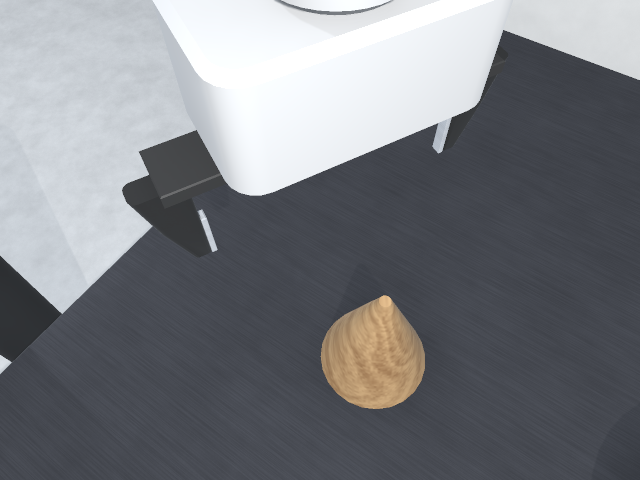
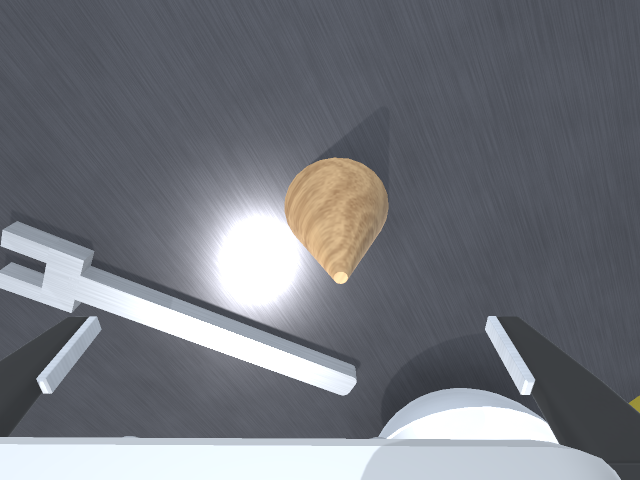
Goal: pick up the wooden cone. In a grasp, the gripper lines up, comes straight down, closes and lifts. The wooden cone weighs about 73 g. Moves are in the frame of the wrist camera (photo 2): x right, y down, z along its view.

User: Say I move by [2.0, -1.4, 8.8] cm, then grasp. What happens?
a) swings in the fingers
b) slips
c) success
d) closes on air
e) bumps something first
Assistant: c

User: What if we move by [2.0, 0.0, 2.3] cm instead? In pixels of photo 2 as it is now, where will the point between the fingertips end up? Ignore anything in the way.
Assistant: [353, 307]

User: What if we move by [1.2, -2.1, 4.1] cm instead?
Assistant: [329, 246]

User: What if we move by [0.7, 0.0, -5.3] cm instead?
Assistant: [309, 400]

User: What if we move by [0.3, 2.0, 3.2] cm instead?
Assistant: [305, 356]
